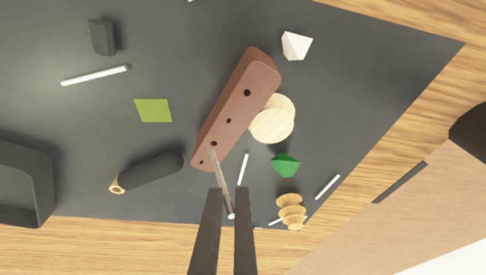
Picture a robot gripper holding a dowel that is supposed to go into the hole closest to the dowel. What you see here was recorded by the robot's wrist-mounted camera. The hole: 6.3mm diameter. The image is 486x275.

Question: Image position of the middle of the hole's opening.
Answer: (213, 143)
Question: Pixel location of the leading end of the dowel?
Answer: (211, 151)
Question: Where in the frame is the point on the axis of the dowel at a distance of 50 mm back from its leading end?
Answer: (227, 199)
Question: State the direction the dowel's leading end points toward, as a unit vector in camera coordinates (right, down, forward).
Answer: [-0.32, -0.51, 0.80]
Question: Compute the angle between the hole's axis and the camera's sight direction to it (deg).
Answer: 41.6 degrees
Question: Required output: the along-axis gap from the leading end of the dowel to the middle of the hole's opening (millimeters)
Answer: 12.5 mm
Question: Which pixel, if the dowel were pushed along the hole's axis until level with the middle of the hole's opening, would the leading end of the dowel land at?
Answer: (213, 141)
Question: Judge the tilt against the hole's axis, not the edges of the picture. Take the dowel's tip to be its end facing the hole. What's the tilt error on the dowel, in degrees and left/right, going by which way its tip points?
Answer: 15.3° left
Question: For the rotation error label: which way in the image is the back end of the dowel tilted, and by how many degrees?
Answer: Right, 15.3°
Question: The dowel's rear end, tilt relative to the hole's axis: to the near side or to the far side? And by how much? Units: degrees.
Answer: near side, 9.9 degrees
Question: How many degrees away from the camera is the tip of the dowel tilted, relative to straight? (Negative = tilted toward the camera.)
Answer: 9.9°
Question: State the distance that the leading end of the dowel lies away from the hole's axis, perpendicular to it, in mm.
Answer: 2.4 mm
